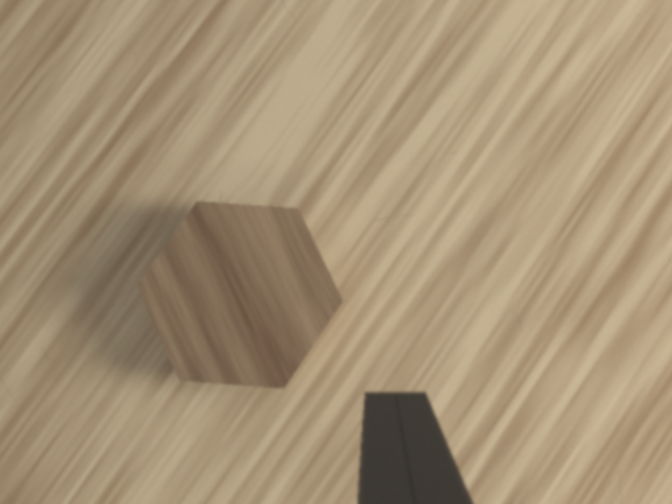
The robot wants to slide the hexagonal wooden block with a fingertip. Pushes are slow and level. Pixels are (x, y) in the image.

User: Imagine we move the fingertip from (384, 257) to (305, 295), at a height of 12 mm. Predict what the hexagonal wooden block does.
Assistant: It slides, and turns clockwise by about 15° (seen from above).
